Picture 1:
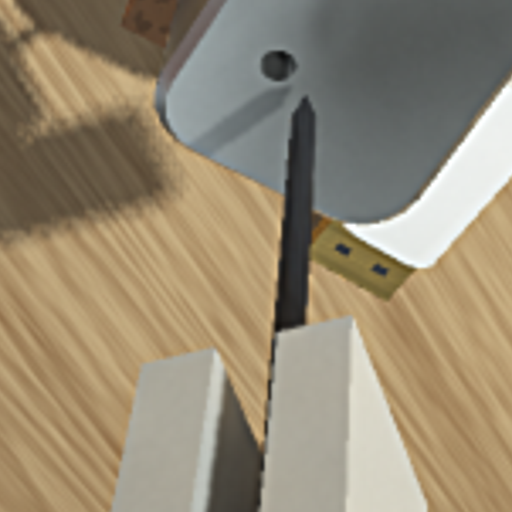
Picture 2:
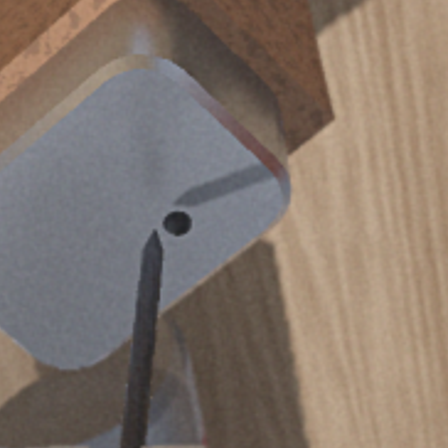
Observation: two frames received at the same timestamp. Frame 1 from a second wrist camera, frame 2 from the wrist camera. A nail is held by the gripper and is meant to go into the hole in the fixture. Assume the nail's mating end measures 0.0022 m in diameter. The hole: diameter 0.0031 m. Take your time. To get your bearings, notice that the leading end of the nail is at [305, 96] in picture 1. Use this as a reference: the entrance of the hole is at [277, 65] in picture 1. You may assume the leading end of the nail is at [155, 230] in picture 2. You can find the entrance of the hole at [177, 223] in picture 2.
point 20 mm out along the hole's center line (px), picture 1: [256, 237]
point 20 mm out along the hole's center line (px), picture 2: [173, 361]
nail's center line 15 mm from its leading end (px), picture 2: [143, 339]
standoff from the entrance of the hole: 3.1 mm
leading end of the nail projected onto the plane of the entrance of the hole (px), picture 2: [156, 212]
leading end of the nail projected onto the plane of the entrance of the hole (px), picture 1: [307, 73]

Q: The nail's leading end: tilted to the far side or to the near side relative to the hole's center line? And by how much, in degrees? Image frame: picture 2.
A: 3 degrees to the near side

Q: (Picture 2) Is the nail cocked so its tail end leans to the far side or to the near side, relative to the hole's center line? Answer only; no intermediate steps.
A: far side

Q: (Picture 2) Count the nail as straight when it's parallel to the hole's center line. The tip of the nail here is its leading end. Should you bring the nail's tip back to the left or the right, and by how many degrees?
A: The left, 2°

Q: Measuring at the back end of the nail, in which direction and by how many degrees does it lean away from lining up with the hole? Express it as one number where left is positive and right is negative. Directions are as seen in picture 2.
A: +2°

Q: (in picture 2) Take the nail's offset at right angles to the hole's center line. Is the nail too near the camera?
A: Yes

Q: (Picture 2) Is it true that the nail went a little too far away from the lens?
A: No

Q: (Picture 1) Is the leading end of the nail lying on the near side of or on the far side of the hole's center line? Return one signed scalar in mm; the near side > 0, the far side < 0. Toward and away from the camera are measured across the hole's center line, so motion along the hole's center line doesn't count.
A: -0.5

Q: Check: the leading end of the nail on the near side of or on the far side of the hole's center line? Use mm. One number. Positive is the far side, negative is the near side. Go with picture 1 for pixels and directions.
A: 0.5
